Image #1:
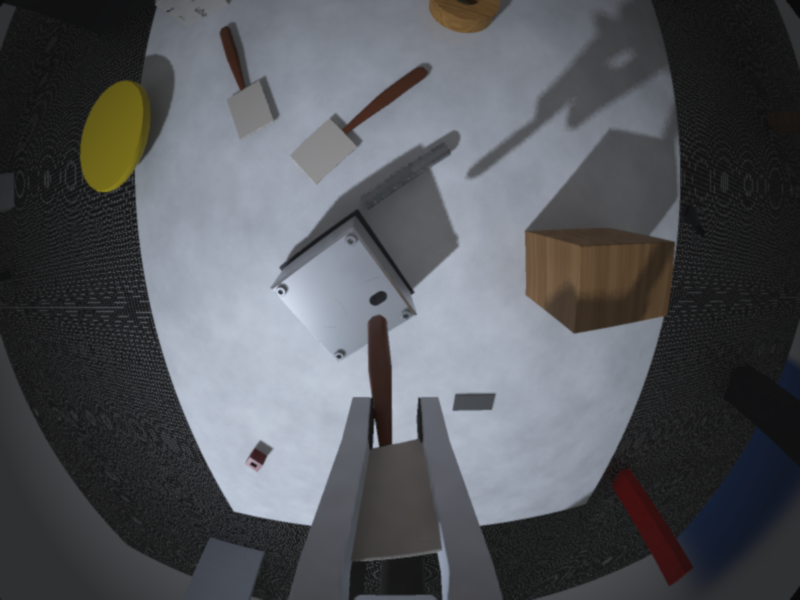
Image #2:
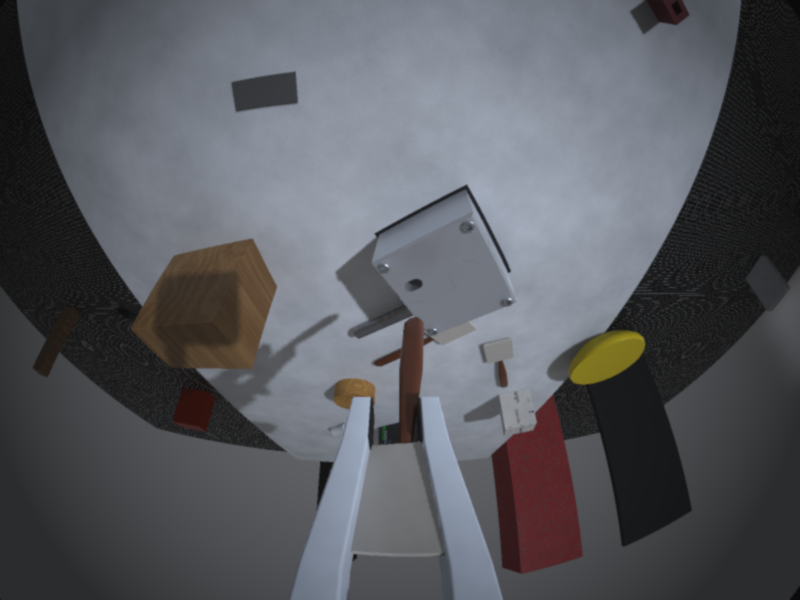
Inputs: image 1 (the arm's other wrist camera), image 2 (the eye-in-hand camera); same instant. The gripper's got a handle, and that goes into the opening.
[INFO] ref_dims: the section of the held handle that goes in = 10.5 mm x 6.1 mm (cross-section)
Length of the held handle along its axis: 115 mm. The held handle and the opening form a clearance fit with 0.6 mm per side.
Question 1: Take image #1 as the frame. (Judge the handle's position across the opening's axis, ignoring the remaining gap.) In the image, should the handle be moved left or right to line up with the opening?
Right
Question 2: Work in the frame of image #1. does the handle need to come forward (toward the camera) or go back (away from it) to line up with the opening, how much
back, 2 mm
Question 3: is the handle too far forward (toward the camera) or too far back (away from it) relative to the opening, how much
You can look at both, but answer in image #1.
too far forward, 2 mm
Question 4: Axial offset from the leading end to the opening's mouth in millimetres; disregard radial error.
28 mm
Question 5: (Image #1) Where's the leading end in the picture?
[376, 318]
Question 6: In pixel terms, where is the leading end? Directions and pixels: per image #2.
[414, 320]
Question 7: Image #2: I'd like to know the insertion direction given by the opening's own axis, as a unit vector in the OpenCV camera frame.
[0.09, -0.64, 0.76]
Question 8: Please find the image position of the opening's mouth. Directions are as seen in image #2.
[413, 285]
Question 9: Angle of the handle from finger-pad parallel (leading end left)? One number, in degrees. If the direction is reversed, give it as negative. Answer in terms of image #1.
+5
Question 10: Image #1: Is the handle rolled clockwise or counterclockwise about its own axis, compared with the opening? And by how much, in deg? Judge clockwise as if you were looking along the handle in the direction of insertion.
clockwise, 17°
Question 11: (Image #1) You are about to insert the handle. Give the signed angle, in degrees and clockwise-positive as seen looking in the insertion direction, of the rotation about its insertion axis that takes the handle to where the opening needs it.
-17°
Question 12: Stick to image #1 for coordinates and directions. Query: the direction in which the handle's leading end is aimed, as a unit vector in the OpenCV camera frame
[-0.08, -0.56, 0.82]
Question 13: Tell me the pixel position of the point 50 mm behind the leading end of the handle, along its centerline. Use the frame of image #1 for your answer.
[381, 393]
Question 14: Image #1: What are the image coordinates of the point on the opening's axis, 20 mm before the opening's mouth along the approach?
[379, 314]
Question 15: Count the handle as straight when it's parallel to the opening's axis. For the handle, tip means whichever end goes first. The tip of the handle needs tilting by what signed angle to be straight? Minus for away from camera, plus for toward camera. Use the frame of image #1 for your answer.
-8°
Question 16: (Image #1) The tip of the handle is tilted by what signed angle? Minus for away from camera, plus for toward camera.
+8°
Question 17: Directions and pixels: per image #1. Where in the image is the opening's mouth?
[378, 298]
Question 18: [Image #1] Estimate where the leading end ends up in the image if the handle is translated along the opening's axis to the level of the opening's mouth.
[375, 295]
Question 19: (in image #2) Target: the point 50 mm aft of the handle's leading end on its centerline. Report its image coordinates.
[409, 391]
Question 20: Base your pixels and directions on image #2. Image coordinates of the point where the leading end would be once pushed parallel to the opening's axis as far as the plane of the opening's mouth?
[416, 288]
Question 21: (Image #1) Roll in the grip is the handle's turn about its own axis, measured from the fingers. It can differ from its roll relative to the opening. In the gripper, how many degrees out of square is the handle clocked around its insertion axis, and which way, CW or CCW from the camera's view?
16° CCW
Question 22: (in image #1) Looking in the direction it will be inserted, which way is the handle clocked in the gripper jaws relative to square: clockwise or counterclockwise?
Counterclockwise
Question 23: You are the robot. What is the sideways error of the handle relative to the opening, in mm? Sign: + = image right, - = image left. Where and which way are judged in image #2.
+2 mm
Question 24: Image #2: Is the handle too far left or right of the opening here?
right
